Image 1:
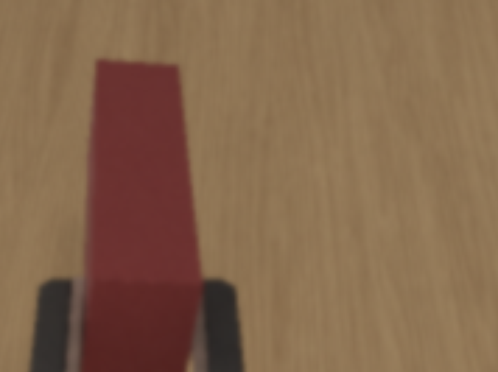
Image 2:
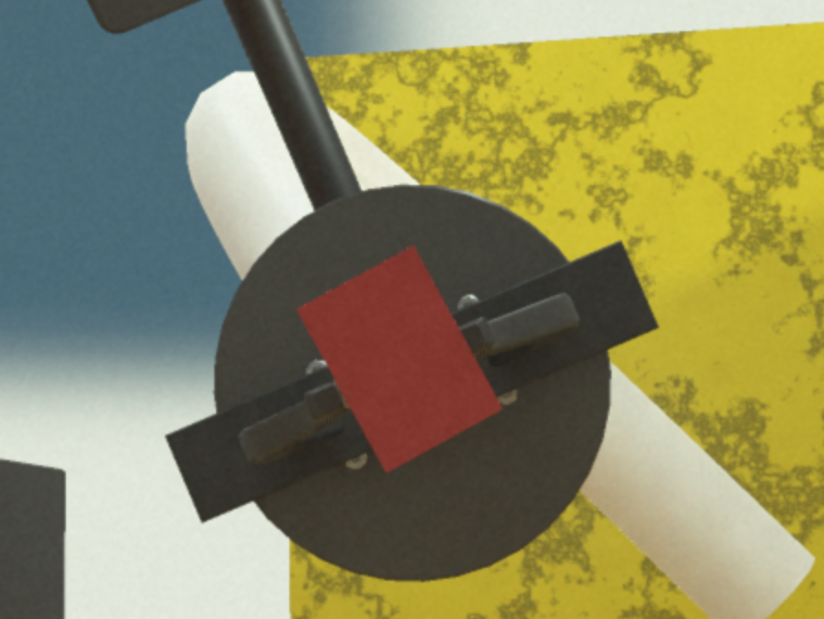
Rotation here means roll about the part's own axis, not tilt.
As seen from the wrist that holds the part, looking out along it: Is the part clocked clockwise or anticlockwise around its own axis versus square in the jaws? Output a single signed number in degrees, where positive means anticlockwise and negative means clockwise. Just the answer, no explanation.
-5.5
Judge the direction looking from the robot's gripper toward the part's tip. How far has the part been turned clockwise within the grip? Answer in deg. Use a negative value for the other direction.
5.5
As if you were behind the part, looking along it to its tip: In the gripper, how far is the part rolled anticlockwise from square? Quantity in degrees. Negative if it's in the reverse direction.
-5.5
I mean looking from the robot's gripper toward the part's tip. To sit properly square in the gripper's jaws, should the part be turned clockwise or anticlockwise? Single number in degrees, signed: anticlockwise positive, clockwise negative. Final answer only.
5.5
